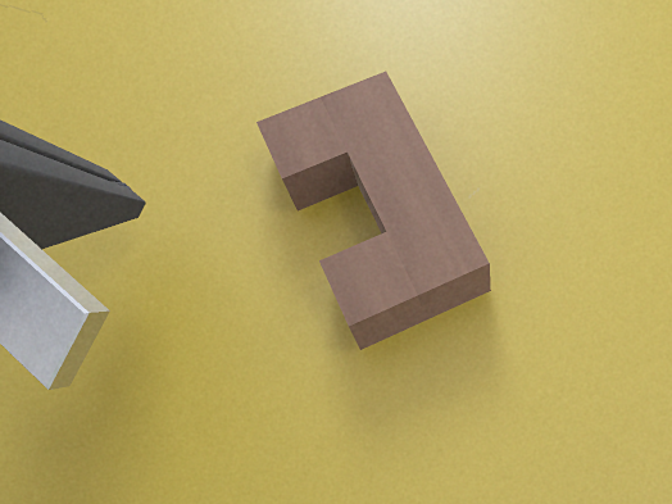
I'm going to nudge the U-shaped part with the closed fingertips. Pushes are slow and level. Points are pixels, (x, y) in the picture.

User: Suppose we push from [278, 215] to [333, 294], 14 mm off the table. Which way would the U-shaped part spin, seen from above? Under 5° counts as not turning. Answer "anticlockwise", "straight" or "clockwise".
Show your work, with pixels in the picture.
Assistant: In the picture, it goes mostly down.
The center of mass is at [381, 203]. Projected to the push's height, it's at [379, 195].
The push's line passes left of the center of mass.
Pushing down, left of the center of mass, turns it counterclockwise.
Answer: anticlockwise
